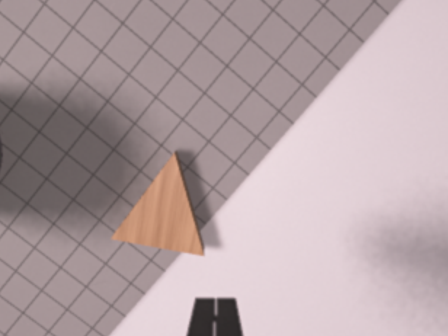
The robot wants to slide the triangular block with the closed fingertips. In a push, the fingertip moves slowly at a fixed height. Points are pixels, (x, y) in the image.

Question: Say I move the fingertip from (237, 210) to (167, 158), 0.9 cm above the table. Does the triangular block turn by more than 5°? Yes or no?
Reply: Yes
